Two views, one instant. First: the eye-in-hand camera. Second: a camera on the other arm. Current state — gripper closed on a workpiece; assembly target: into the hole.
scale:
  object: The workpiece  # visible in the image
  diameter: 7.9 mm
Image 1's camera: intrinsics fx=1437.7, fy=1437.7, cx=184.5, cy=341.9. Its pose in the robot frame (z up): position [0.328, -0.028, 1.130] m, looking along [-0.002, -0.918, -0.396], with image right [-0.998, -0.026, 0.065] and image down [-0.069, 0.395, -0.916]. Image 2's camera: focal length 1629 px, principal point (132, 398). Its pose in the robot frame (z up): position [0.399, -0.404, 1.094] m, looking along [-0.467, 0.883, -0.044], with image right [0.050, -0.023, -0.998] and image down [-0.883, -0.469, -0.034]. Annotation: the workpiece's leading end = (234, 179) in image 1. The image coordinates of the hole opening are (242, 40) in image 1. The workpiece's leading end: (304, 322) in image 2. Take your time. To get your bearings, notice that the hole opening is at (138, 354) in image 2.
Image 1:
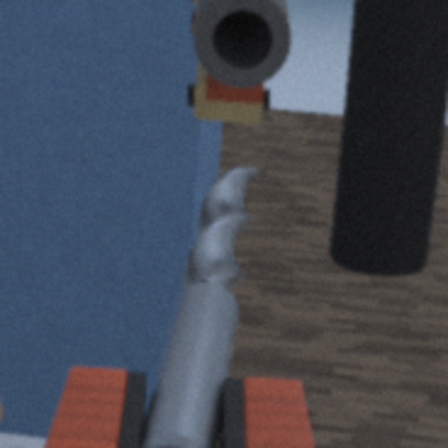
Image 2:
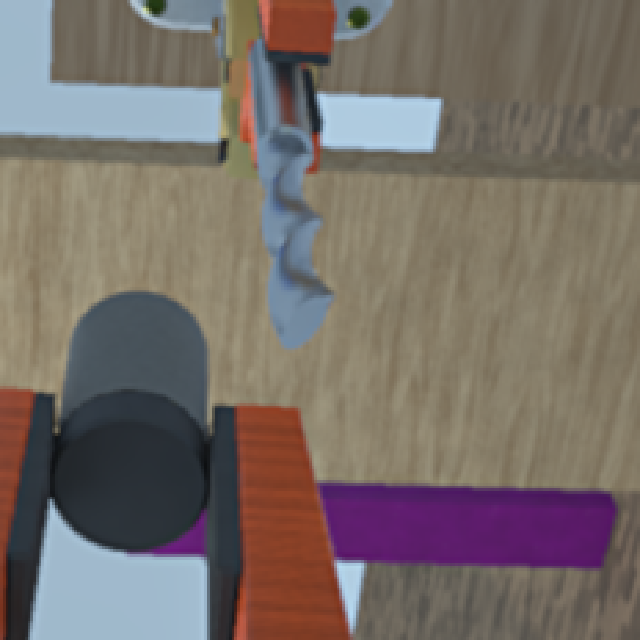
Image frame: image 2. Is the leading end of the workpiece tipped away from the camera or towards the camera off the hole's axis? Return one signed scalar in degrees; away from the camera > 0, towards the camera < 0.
4
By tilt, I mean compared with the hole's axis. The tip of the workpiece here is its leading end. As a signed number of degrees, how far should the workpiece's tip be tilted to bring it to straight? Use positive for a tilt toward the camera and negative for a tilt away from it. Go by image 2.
+4°
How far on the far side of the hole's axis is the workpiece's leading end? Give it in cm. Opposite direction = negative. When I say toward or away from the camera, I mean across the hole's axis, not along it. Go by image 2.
0.23
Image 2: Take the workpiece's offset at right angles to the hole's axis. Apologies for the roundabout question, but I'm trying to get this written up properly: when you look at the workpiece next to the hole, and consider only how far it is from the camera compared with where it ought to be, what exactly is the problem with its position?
It's too far from the camera
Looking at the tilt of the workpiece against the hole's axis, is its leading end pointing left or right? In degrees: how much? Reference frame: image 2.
0°
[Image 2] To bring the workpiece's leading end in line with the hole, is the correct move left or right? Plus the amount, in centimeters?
Left, 1.83 cm
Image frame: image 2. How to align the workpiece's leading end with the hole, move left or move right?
Left
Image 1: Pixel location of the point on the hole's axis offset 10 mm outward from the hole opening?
(242, 57)
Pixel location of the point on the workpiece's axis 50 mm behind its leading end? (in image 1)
(205, 319)
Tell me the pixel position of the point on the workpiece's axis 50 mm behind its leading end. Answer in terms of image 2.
(284, 146)
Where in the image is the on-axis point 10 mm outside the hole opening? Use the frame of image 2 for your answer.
(140, 314)
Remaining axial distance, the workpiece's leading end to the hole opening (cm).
1.11 cm
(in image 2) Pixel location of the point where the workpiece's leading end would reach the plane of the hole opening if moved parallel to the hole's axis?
(310, 366)
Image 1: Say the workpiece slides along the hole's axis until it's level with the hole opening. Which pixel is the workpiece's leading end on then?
(234, 155)
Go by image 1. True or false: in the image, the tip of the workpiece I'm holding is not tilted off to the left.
True
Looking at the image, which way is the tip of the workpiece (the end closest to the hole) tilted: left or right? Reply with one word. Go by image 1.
right
